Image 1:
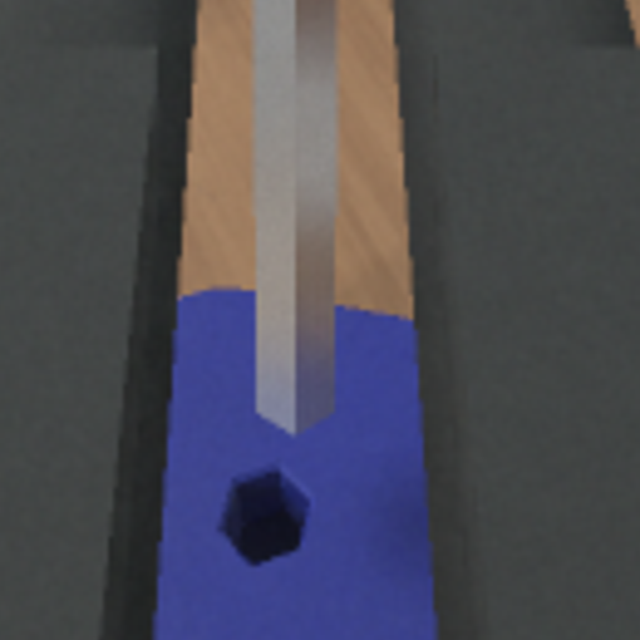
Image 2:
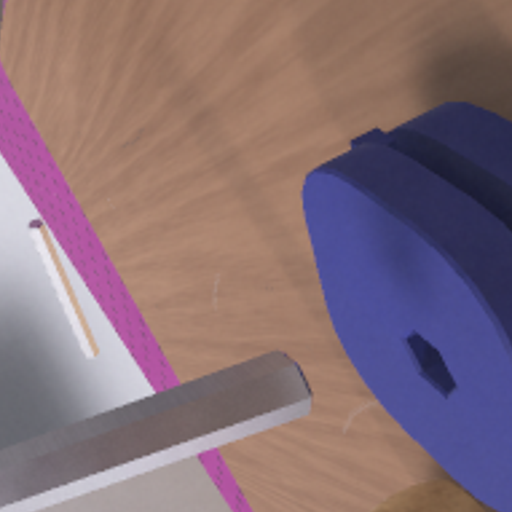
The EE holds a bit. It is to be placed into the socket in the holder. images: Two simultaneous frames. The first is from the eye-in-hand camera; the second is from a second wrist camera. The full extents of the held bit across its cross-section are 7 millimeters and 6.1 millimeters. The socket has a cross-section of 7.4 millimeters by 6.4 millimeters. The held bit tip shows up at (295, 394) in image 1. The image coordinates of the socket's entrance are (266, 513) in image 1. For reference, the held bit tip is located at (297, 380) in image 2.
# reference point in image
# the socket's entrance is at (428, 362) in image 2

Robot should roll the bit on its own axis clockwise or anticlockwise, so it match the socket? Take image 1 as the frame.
clockwise
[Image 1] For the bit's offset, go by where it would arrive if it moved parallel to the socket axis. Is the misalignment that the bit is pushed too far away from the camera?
Yes
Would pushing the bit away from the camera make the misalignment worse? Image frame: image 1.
Yes
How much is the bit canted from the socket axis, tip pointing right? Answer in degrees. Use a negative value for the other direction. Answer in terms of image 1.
-6.2
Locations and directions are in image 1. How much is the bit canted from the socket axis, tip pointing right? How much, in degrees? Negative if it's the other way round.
-6.2
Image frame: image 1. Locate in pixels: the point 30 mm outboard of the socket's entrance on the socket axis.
(221, 249)
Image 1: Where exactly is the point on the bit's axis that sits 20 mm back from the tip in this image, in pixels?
(295, 207)
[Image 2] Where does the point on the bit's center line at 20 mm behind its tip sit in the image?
(106, 448)
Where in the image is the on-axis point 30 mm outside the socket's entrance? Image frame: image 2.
(146, 493)
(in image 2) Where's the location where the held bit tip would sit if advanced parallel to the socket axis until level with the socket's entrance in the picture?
(408, 327)
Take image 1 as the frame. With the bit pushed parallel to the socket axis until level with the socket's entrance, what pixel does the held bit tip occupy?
(310, 491)
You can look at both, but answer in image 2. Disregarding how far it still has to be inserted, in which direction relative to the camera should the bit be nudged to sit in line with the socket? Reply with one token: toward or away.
away
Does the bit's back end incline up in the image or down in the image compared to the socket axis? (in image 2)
up
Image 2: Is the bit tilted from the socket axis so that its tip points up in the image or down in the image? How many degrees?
5.5° down
